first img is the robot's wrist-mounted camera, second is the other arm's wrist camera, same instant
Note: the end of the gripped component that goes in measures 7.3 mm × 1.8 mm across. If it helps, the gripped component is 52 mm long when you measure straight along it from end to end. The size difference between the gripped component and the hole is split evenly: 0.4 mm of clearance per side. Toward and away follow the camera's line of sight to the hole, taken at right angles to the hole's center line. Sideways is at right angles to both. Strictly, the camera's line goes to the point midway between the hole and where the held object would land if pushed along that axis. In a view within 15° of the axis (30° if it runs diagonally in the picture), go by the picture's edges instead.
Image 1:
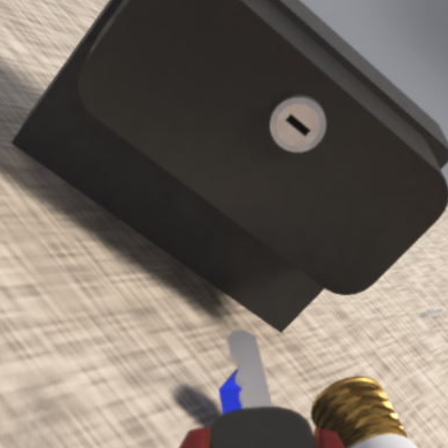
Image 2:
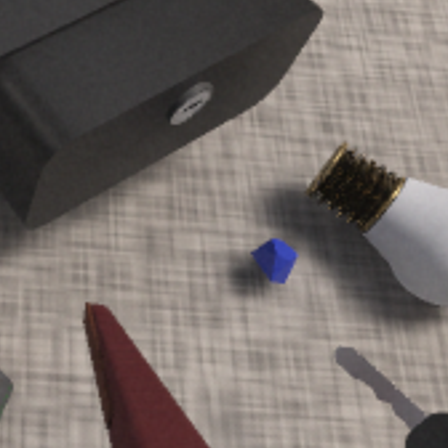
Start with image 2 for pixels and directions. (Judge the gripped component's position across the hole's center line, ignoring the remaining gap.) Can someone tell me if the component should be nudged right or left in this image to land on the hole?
It should be nudged right.

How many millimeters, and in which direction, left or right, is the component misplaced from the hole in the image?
16 mm, left

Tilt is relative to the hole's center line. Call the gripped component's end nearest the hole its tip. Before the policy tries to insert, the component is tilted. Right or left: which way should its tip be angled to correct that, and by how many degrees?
Right, 7 degrees

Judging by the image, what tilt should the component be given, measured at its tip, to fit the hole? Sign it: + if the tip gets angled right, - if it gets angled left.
7°

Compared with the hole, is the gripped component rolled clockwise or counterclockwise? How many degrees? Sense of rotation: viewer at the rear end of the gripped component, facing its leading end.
39 deg counterclockwise

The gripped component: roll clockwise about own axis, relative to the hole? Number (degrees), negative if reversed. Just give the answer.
-39

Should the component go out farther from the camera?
No

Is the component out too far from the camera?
Yes
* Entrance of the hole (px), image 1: (298,125)
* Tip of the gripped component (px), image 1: (238,333)
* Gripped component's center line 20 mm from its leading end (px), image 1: (249,381)
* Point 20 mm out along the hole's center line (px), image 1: (301,148)
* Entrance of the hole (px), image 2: (192,106)
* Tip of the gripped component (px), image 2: (336,348)
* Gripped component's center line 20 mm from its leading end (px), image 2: (388,396)
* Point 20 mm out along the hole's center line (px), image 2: (233,151)
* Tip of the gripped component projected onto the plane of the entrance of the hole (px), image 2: (167,152)
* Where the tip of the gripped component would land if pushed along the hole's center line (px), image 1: (239,192)

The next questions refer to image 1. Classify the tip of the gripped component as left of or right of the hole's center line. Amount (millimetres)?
19 mm left

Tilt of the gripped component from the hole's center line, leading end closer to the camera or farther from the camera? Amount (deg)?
1 deg closer

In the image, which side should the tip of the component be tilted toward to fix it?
Right
